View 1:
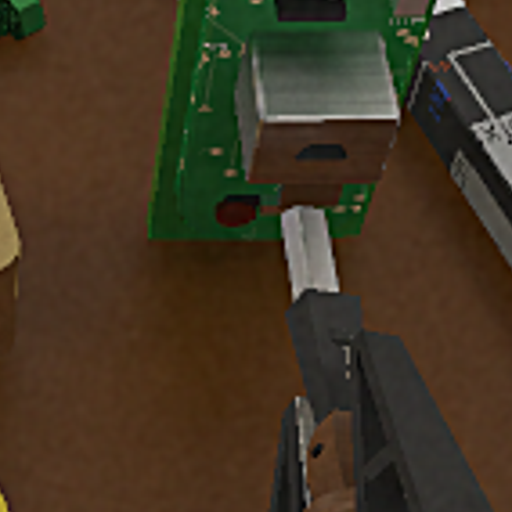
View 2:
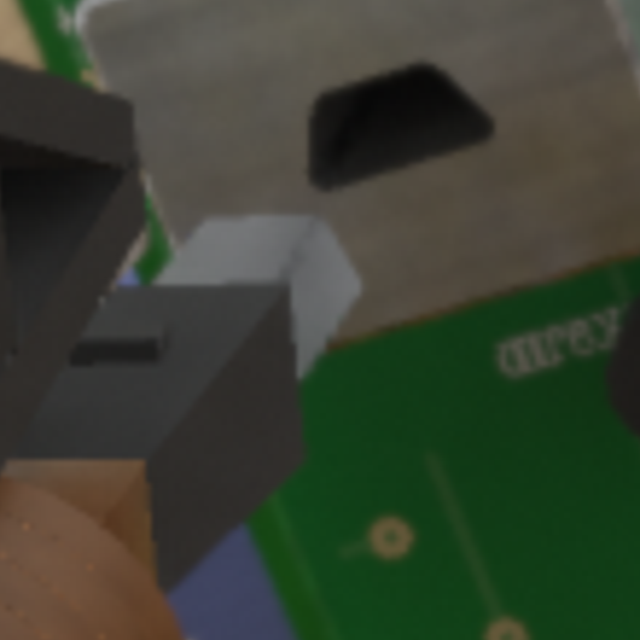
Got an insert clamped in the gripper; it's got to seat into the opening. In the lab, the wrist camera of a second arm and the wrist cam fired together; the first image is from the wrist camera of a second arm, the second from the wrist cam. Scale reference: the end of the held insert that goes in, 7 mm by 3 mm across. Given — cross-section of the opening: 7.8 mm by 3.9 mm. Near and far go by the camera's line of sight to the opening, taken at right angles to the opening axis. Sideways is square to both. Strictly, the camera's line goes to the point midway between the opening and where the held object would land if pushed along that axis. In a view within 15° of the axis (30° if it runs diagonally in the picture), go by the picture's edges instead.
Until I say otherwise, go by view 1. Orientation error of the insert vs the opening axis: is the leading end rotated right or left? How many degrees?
left, 1°
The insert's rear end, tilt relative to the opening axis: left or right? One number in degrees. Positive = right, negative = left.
1
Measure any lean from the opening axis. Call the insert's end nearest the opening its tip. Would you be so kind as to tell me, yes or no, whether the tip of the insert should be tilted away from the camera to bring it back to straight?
No
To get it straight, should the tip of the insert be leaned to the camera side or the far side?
Lean it 2° to the camera side.
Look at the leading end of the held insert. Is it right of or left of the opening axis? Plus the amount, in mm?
left, 3.8 mm
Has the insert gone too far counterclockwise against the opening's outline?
No
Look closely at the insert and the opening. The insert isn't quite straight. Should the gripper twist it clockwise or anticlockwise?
anticlockwise
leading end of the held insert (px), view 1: [305, 213]
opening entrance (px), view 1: [322, 152]
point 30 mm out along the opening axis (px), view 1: [356, 337]
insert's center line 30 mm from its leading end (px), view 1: [340, 405]
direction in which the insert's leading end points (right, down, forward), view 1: [-0.07, -0.72, 0.69]
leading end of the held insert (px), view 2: [267, 253]
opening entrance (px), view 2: [389, 122]
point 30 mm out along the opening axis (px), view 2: [237, 380]
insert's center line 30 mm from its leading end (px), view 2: [68, 520]
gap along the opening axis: 9.6 mm
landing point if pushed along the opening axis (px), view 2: [314, 178]
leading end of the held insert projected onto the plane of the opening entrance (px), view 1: [296, 157]
